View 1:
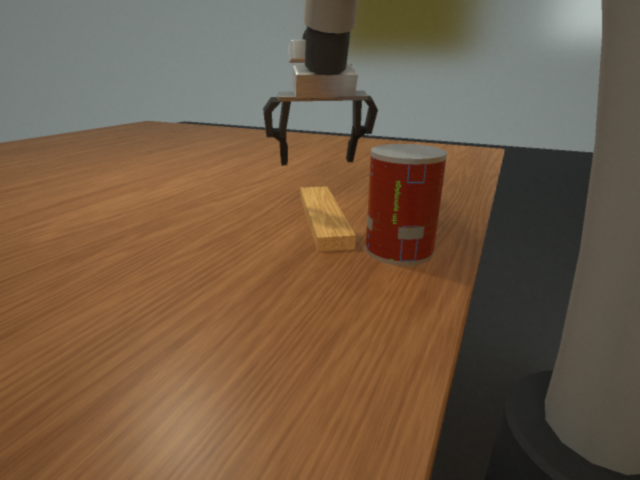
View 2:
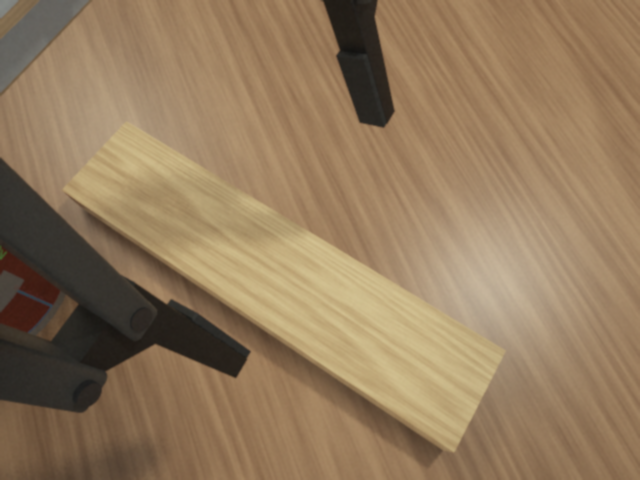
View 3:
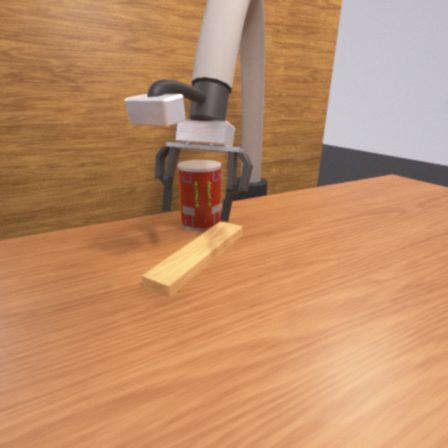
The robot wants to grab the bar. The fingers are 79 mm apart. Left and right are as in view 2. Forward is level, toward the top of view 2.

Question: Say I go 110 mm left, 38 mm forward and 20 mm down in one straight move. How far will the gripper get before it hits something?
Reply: About 70 mm
